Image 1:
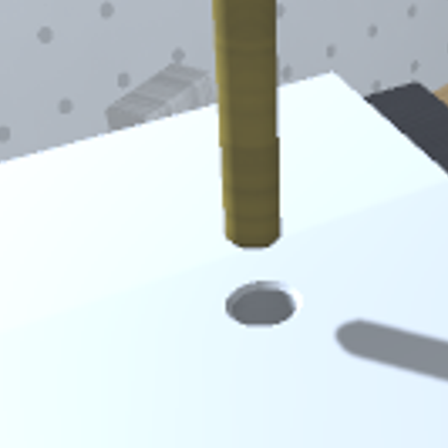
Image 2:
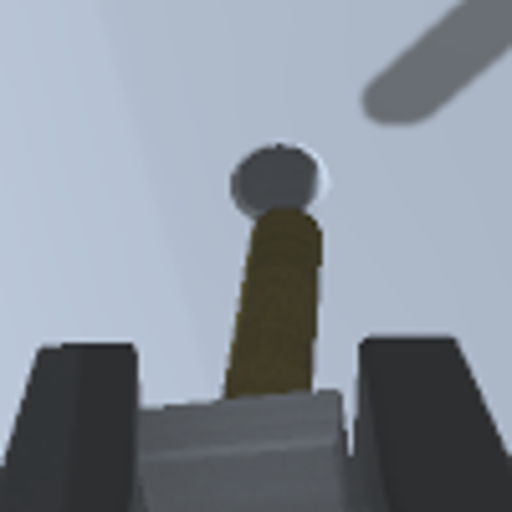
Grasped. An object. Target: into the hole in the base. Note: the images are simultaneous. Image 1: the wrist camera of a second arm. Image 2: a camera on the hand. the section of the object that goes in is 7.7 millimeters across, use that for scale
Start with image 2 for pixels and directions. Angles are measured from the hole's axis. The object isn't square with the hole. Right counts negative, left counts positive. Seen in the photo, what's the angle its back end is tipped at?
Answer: 6°

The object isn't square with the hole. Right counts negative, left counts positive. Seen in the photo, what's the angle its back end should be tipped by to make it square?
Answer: -6°

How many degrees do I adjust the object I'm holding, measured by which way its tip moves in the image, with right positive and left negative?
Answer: -6°

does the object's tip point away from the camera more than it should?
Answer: yes
